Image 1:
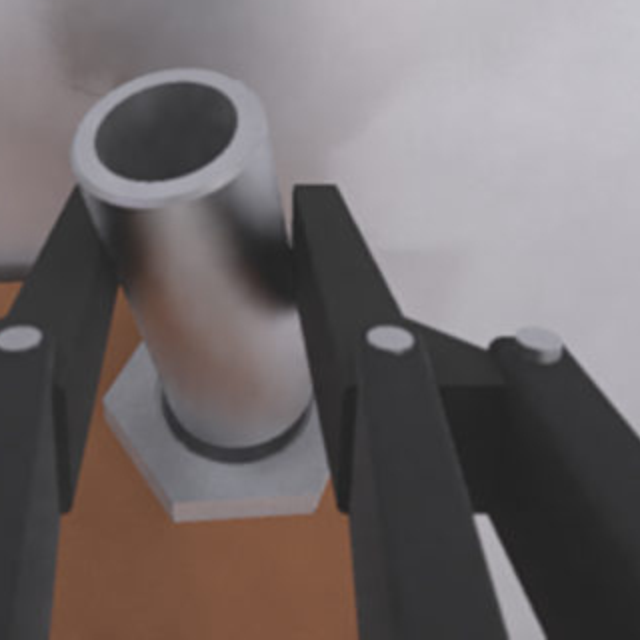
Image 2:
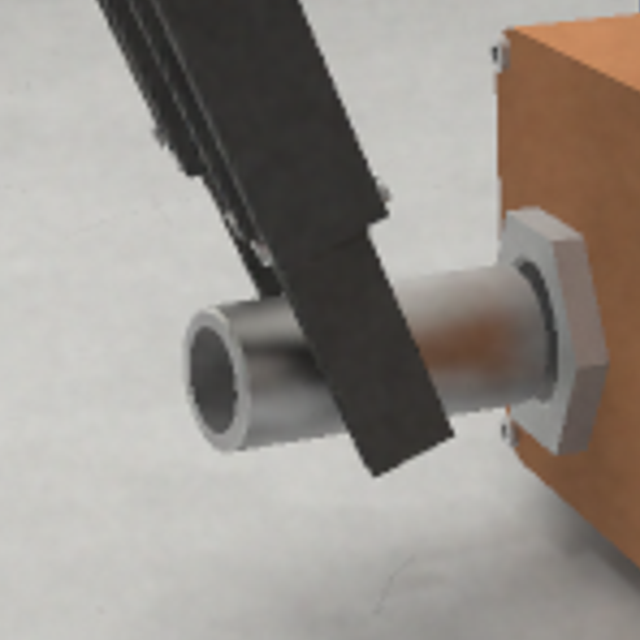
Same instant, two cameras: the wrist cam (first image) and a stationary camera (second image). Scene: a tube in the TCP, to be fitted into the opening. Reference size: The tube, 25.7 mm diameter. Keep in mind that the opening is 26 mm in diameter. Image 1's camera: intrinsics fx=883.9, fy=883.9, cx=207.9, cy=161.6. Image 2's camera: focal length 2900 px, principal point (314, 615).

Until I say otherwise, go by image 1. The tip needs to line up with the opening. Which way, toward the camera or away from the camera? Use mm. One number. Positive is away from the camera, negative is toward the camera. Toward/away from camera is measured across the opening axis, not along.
-0.3
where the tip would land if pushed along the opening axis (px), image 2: (529, 332)
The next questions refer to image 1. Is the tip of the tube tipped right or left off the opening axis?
right
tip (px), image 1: (240, 378)
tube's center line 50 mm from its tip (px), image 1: (180, 180)
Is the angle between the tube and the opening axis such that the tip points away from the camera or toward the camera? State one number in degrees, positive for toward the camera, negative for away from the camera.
-4
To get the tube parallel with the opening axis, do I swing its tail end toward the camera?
no
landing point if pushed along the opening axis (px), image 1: (239, 391)
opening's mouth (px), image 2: (530, 332)
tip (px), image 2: (509, 334)
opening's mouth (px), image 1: (233, 392)
